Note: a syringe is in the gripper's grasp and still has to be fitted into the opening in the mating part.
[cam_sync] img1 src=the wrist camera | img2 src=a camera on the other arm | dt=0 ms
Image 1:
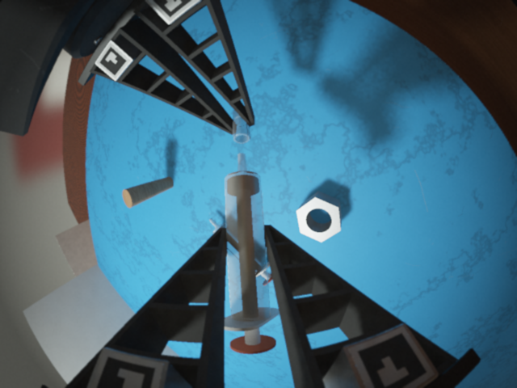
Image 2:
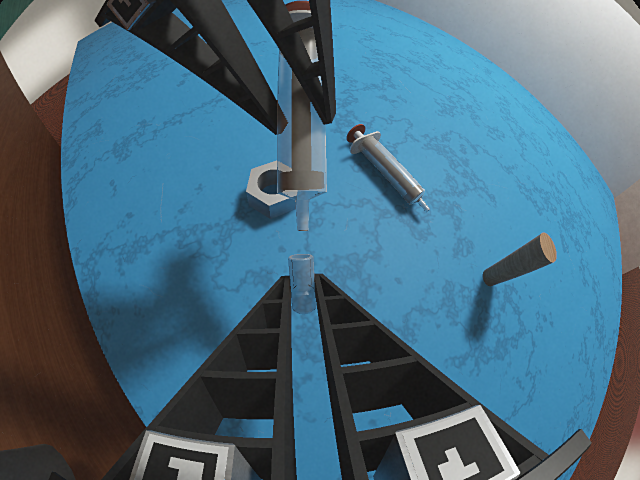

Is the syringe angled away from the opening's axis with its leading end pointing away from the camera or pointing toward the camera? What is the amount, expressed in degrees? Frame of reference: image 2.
Toward, 1 deg
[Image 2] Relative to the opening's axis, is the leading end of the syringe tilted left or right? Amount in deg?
Left, 2 deg
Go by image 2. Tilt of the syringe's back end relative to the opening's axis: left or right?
Right
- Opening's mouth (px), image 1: (241, 138)
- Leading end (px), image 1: (241, 154)
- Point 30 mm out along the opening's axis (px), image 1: (244, 184)
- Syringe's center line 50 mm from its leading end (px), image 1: (245, 242)
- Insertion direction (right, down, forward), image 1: [-0.08, -0.94, 0.33]
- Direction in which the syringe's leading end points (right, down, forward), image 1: [-0.07, -0.95, 0.30]
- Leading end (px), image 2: (302, 230)
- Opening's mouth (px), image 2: (300, 256)
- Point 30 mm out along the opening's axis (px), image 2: (296, 181)
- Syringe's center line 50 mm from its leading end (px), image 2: (301, 110)
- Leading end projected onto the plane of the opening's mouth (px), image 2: (304, 255)
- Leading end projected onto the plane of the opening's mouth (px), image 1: (241, 140)
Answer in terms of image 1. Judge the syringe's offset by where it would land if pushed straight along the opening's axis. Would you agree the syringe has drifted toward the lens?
No
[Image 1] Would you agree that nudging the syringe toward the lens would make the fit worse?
No
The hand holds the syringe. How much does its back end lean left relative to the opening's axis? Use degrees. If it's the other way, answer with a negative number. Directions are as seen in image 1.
1
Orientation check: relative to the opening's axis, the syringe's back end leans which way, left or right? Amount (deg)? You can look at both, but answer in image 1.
Left, 1 deg
